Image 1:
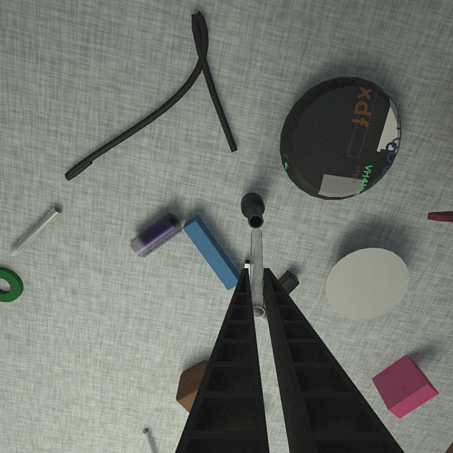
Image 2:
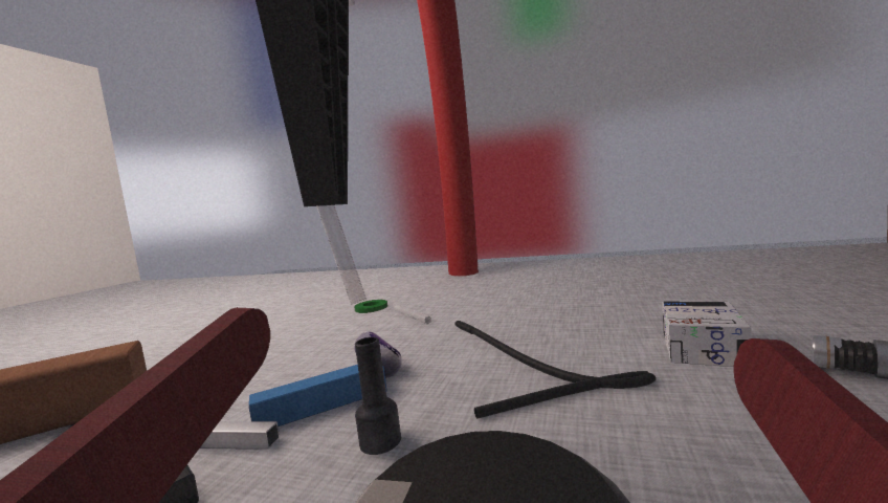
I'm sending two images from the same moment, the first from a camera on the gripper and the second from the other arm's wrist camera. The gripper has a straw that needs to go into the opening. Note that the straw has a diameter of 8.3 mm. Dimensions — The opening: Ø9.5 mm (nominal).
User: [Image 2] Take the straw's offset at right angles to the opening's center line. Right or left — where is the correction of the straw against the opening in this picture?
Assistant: Right
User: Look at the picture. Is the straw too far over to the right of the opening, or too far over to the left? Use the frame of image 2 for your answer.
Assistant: left
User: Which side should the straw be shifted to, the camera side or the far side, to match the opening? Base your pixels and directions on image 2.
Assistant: The camera side, 1.5 mm.
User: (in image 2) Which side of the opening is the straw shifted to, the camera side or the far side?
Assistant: The far side, 1.5 mm.
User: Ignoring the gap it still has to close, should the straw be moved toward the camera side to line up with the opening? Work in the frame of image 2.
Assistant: Yes
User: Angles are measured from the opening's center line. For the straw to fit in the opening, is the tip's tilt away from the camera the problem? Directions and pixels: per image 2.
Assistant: No
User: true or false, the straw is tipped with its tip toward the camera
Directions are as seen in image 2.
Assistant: true
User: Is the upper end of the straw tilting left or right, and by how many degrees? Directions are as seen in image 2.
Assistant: Left, 11 degrees
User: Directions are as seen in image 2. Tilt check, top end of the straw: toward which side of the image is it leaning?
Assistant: Left
